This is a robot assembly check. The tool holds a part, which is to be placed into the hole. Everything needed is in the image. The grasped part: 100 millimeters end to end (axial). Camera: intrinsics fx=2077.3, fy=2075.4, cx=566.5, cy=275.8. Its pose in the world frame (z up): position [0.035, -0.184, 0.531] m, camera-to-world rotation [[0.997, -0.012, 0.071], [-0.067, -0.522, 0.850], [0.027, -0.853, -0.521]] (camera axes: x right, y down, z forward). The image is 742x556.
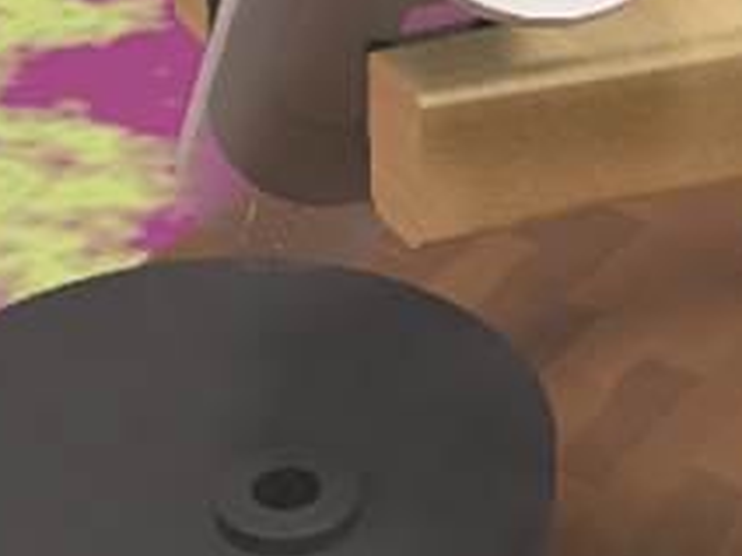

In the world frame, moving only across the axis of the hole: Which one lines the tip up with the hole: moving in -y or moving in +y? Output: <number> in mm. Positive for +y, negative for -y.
-3.0
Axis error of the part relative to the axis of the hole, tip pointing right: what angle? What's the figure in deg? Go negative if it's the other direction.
-12
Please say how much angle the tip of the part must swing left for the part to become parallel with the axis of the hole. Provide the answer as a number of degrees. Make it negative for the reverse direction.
-12
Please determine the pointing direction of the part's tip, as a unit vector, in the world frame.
[-0.25, 0.50, -0.83]
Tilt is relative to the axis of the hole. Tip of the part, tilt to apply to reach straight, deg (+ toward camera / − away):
32°
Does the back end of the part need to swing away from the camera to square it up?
Yes
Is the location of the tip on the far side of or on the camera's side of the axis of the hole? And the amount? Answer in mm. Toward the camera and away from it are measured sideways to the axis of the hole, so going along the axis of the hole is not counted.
far side, 3.2 mm
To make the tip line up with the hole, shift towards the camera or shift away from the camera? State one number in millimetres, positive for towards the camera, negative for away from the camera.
3.2
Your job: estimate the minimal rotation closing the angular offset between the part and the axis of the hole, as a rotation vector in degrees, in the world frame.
[-30, -15, 0]
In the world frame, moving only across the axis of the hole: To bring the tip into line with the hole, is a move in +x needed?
yes
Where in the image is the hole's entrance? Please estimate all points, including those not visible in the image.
[286, 488]
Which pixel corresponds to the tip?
[255, 256]
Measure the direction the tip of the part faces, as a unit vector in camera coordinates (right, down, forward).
[-0.31, 0.45, 0.84]
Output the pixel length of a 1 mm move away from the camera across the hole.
5.0
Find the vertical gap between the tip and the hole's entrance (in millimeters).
31.1 mm
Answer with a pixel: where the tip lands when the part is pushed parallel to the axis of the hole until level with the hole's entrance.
[268, 473]
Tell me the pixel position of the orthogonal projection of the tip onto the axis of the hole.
[275, 269]
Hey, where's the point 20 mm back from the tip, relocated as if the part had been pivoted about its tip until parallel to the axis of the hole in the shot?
[246, 99]
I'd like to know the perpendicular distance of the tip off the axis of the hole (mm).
3.8 mm
